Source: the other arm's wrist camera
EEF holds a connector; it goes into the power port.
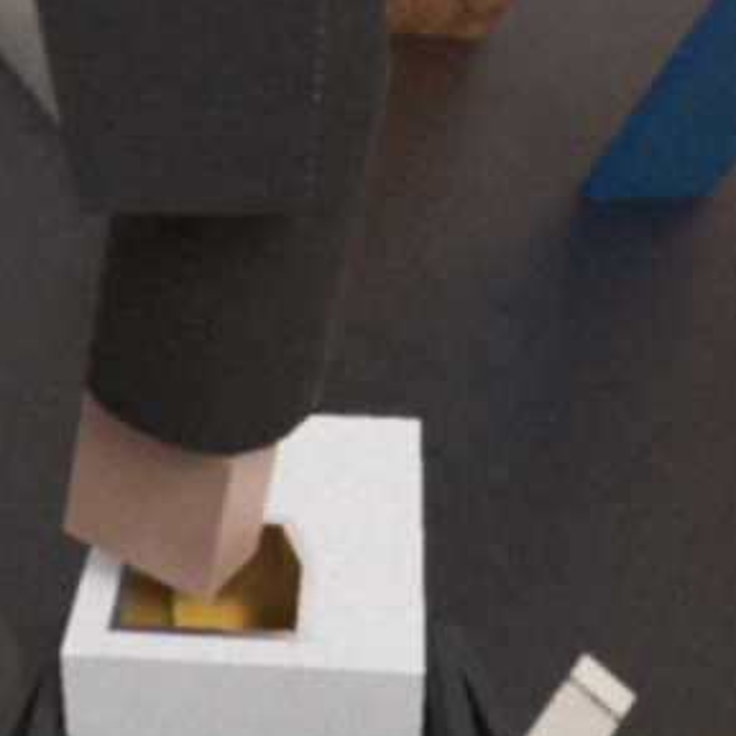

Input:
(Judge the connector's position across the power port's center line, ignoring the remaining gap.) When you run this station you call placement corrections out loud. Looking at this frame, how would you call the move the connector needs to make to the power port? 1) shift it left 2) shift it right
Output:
2
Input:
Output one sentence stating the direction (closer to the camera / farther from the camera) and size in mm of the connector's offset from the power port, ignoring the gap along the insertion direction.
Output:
The connector is 2.3 mm farther from the camera.
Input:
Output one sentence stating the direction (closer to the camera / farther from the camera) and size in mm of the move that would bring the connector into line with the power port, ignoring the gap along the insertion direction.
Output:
Move it 2.3 mm closer to the camera.
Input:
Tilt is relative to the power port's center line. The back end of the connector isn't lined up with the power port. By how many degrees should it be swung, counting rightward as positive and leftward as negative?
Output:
-10.0°
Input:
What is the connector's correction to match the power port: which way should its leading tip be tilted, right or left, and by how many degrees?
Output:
Right, 10.0 degrees
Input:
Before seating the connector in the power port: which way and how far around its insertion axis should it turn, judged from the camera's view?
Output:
counterclockwise 24.2°
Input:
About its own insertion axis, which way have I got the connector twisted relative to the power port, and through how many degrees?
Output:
Clockwise, through 24.2 degrees.
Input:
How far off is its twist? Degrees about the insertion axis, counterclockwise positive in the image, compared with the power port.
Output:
-24.2
